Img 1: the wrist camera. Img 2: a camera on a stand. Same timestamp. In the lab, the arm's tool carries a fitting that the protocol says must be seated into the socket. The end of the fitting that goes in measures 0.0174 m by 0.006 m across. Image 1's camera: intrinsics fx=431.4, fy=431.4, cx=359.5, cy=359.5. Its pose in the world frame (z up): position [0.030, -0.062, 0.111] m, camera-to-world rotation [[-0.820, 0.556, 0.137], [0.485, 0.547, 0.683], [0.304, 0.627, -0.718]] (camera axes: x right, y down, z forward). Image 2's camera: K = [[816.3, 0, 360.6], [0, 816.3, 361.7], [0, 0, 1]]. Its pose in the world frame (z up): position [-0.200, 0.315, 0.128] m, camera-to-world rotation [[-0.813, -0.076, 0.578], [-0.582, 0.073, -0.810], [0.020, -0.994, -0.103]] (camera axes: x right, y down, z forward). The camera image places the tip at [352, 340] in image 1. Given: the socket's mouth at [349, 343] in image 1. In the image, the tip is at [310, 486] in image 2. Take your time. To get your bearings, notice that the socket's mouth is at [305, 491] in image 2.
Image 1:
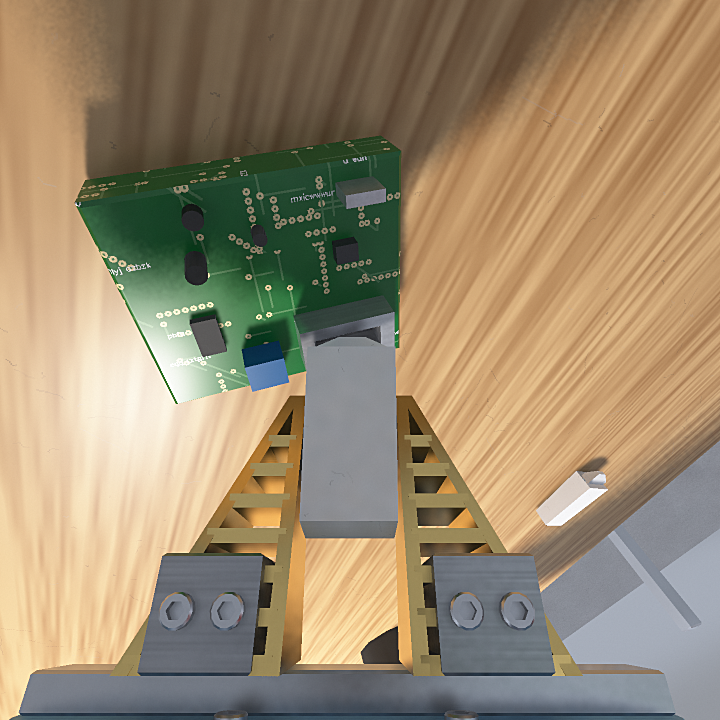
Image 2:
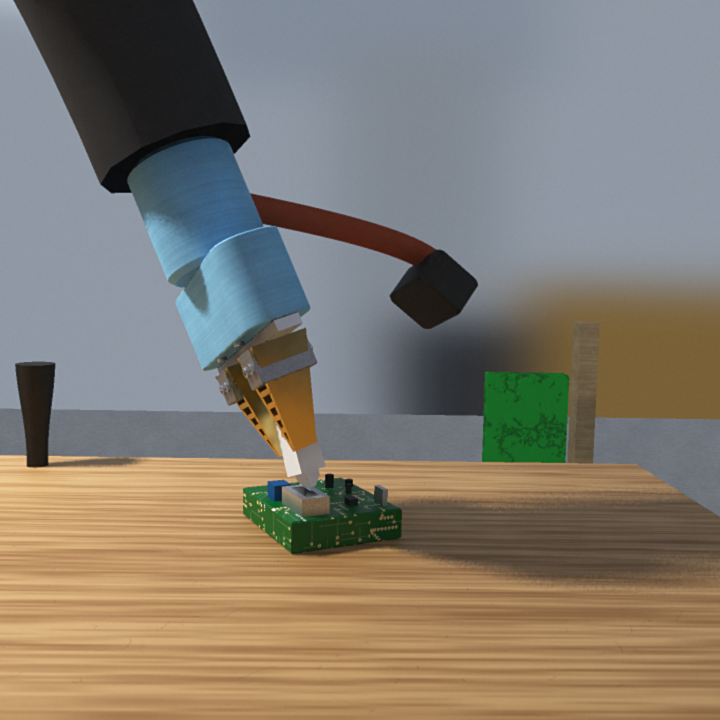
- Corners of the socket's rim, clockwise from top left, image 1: [316, 342], [381, 326], [381, 345], [318, 360]
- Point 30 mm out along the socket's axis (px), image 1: [389, 425]
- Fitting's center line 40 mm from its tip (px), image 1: [350, 488]
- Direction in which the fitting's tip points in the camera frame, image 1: [0.00, -0.79, 0.62]
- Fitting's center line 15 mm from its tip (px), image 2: [302, 457]
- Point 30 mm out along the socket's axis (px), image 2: [306, 430]
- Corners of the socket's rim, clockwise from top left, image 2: [292, 487], [304, 486], [319, 495], [306, 496]
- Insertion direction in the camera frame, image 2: [-0.02, 0.99, 0.10]
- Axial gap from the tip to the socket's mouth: 2.0 mm
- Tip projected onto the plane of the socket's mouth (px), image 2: [310, 490]
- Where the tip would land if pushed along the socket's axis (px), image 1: [350, 335]
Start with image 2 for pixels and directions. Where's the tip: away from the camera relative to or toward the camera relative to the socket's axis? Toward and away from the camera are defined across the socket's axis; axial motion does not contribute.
Away
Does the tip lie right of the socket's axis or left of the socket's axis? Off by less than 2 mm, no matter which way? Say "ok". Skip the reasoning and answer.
Right
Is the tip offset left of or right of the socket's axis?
Right
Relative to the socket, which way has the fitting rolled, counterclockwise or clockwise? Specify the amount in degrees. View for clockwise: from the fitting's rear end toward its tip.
Clockwise, 2 degrees
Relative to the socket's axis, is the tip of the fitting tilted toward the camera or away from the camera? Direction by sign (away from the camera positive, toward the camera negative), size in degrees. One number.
-13
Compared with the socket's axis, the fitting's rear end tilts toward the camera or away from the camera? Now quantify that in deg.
Away, 13 degrees
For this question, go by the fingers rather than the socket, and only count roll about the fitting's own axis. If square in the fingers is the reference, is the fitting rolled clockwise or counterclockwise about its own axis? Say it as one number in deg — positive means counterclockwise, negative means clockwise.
0
